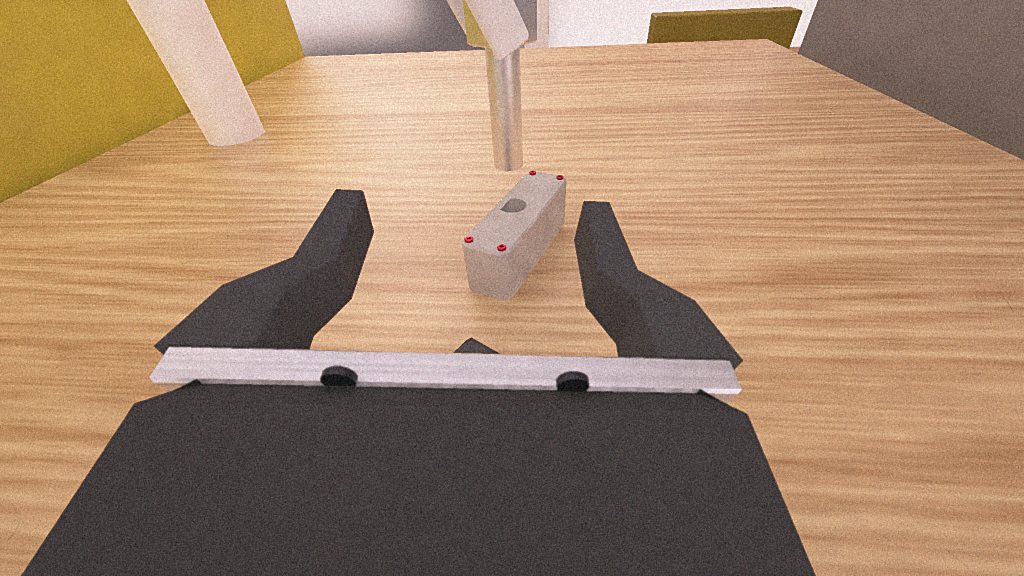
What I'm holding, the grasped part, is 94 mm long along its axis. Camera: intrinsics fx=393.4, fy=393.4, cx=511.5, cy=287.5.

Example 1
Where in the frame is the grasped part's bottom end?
(508, 164)
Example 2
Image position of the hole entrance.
(512, 205)
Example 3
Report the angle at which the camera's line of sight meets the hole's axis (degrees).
60°
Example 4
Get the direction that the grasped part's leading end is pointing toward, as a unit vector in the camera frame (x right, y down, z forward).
[0.05, 0.75, 0.66]
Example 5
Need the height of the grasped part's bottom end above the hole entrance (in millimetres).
25 mm
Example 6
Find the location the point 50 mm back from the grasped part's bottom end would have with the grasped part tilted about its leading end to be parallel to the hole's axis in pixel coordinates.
(503, 76)
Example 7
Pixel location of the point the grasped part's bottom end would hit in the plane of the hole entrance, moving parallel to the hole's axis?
(510, 201)
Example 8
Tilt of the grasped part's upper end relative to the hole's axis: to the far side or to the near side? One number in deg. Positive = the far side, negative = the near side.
0
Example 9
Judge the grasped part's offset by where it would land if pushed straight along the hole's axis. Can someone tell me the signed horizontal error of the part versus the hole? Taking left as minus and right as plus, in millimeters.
-1 mm
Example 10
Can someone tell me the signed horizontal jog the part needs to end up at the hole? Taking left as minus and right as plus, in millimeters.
+1 mm
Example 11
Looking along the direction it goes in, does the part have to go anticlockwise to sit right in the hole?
Yes
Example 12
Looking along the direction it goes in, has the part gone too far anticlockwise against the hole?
No
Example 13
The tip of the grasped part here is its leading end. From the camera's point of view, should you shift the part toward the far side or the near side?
The near side
